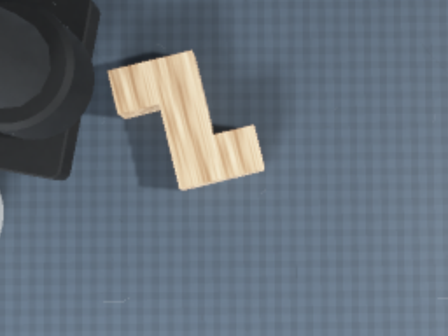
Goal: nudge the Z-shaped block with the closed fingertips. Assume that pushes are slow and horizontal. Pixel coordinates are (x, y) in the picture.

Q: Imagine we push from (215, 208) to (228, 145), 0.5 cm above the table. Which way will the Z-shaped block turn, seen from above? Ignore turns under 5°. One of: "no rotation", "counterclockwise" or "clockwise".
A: counterclockwise
